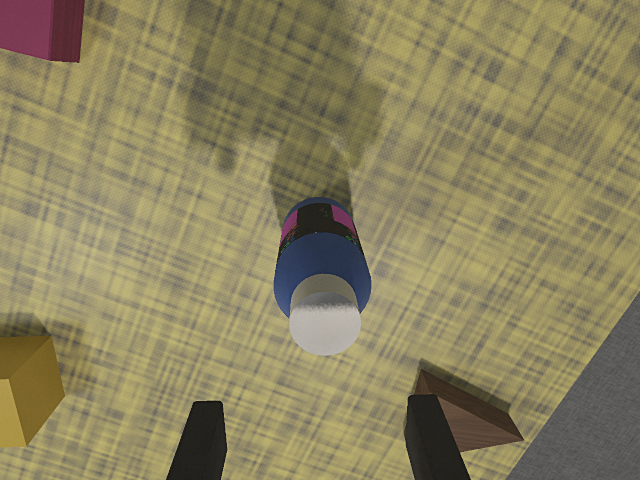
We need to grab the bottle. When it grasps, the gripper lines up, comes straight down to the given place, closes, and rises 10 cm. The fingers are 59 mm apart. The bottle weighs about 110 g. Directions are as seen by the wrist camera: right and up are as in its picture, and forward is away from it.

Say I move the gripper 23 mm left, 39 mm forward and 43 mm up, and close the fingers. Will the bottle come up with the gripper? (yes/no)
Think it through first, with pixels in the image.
Open fingertips: (189, 281) and (333, 278)
Their height above the table: 101 mm
Way in: a finger hits the bottle at (339, 314).
Answer: no

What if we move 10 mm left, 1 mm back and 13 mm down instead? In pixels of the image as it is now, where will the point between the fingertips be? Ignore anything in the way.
(286, 460)

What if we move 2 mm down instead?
(316, 426)

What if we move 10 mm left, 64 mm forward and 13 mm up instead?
(296, 339)

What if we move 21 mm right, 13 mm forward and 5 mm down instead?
(374, 421)
